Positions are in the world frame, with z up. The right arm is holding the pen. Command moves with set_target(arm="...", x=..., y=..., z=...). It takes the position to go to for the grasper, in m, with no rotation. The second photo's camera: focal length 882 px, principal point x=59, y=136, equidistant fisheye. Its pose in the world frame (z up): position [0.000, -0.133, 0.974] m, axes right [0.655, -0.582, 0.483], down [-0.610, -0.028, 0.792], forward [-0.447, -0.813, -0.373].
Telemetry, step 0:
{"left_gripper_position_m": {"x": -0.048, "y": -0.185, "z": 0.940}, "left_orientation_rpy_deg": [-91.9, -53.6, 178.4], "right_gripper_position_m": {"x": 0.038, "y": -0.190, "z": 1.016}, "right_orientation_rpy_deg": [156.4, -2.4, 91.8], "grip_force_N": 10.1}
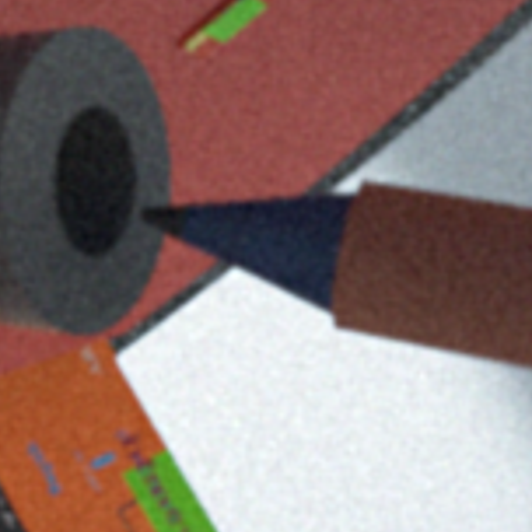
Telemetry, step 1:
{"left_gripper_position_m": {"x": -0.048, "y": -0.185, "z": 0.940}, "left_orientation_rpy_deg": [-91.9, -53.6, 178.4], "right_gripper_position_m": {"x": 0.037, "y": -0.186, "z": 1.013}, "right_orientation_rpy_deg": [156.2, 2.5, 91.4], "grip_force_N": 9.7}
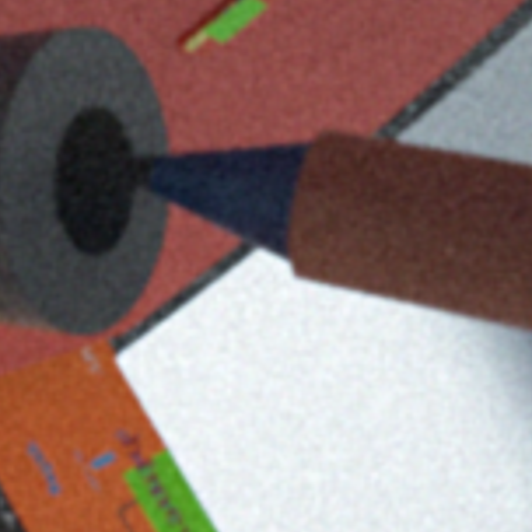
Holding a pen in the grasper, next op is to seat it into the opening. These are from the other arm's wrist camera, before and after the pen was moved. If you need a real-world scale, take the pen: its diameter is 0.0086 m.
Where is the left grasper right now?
{"x": -0.048, "y": -0.185, "z": 0.940}
